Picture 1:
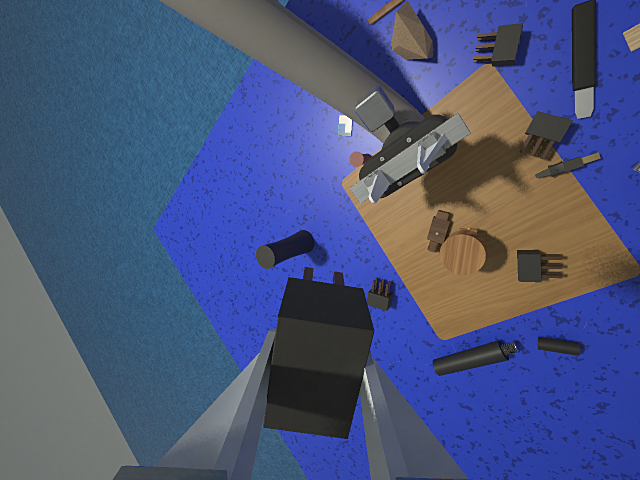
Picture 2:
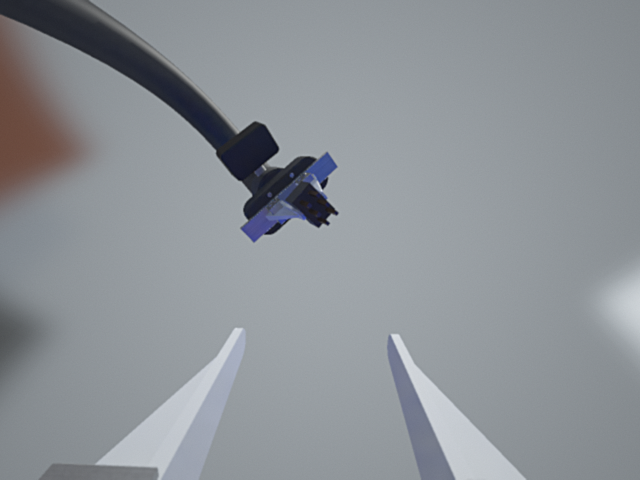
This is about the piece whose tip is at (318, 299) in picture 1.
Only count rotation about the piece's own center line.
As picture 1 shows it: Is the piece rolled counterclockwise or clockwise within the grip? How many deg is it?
clockwise, 7.0°
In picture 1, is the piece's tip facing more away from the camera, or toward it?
away
